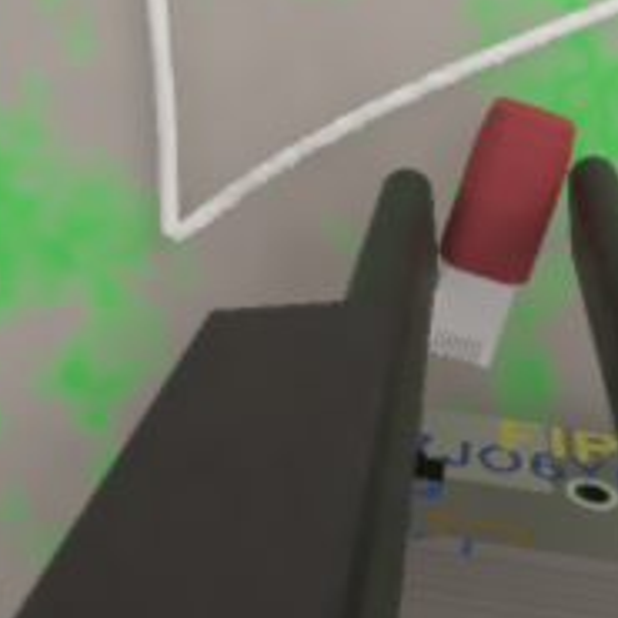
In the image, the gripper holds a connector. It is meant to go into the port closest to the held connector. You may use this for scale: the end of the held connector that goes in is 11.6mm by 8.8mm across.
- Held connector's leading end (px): (453, 348)
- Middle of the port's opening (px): (407, 465)
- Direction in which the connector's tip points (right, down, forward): [-0.32, 0.92, 0.21]
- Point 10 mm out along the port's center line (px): (417, 407)
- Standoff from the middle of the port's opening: 18.8 mm
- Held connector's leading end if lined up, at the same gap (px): (426, 355)
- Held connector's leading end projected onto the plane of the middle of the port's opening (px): (434, 455)
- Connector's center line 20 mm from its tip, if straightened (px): (474, 230)
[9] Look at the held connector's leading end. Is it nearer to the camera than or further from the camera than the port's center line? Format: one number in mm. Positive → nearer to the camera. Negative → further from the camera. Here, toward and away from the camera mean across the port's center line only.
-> -4.4
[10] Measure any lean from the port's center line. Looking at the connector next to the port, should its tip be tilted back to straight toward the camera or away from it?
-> Its tip should be tilted back toward the camera.
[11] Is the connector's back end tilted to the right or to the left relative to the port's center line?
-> Right
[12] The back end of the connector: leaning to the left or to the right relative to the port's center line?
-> Right
